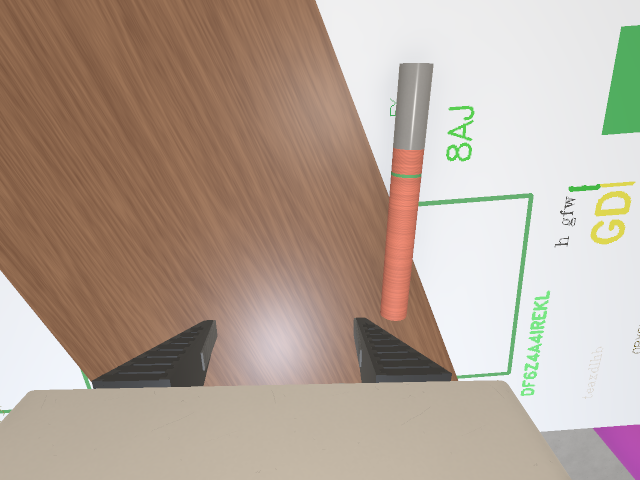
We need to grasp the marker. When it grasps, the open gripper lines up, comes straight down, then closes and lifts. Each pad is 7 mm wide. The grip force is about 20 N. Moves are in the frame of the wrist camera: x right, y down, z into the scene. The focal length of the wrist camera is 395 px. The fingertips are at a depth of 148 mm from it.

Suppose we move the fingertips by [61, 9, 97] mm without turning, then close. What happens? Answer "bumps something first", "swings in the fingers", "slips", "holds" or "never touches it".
holds

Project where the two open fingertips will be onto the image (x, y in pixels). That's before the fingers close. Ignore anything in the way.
[357, 306] and [439, 305]
